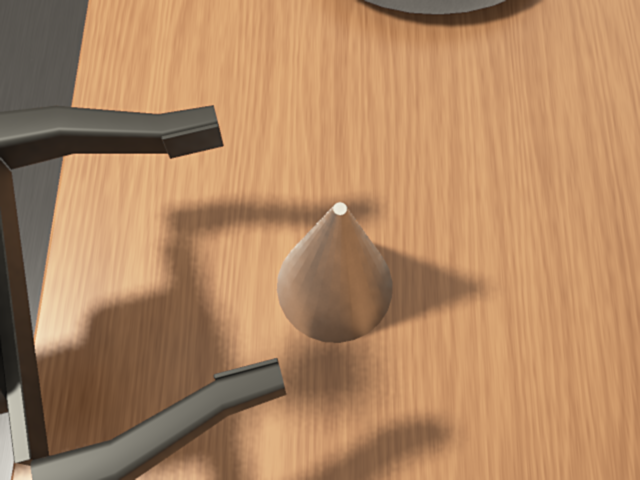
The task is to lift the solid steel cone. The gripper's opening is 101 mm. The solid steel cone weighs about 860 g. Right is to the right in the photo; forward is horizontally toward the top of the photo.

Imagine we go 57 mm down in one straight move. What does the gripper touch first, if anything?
Nothing
